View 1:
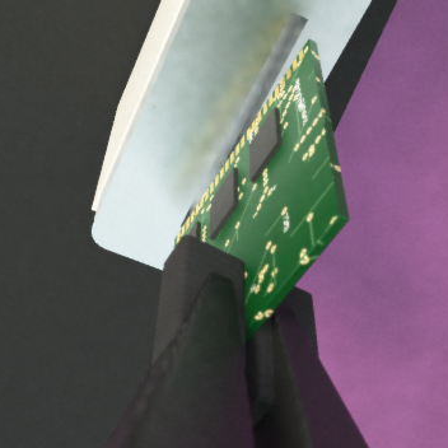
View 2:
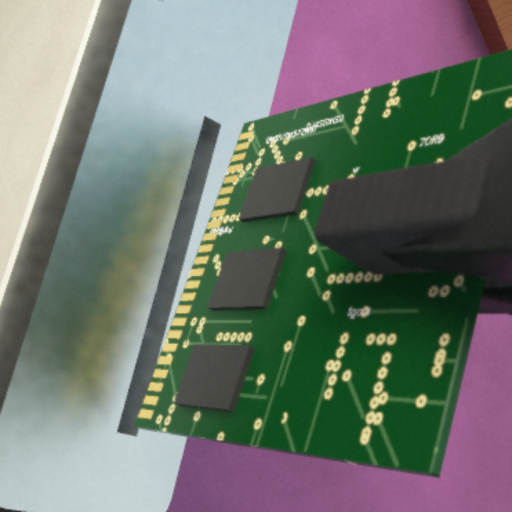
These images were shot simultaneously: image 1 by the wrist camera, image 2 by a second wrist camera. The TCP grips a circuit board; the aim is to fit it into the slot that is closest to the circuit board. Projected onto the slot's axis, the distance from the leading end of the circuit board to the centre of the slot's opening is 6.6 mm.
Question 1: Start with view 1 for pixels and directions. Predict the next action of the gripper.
Roll the circuit board 6 deg counterclockwise, as seen from its tail end. Then guide it straight in.
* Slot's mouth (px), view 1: (238, 132)
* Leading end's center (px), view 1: (239, 148)
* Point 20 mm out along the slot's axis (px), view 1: (238, 183)
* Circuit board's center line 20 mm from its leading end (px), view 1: (239, 203)
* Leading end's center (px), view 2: (196, 267)
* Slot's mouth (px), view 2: (172, 268)
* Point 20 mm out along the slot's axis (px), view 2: (246, 262)
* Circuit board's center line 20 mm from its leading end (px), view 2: (275, 260)
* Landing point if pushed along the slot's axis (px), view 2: (173, 269)
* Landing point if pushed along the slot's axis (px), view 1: (239, 132)
